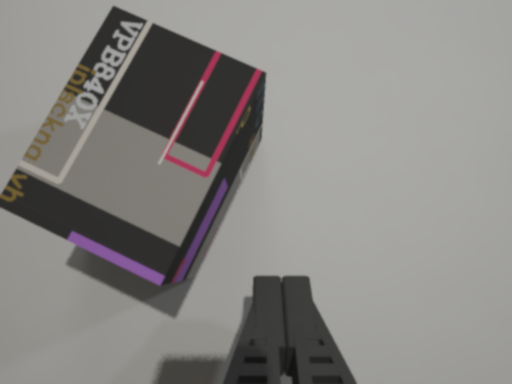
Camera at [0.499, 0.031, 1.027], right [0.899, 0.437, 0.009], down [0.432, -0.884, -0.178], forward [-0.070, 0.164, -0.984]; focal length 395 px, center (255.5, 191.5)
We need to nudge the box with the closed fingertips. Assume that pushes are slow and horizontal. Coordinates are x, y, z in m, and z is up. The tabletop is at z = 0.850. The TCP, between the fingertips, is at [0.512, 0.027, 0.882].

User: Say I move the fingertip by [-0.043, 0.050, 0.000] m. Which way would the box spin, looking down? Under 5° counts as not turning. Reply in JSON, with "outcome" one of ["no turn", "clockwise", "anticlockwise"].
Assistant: {"outcome": "anticlockwise"}
